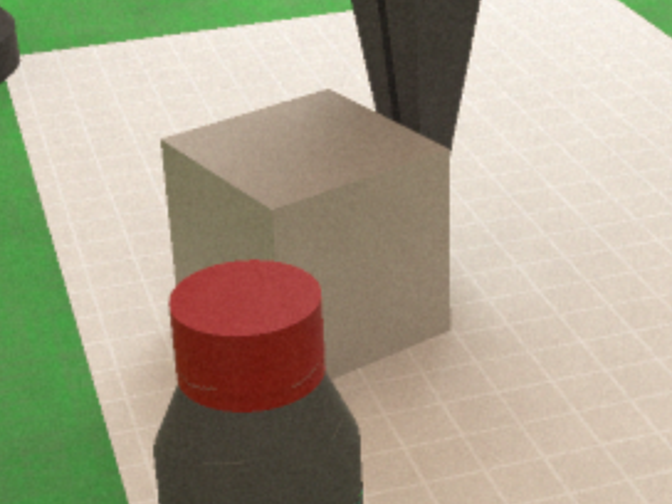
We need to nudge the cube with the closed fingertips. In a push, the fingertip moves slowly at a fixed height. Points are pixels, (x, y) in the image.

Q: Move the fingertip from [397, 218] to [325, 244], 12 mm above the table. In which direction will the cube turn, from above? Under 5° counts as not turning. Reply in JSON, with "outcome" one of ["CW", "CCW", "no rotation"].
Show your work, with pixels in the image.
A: In the image, it goes mostly left.
The center of mass is at [307, 236]. Projected to the push's height, it's at [310, 289].
The push's line passes above the center of mass.
Pushing left, above the center of mass, turns it counterclockwise.
Answer: {"outcome": "CCW"}
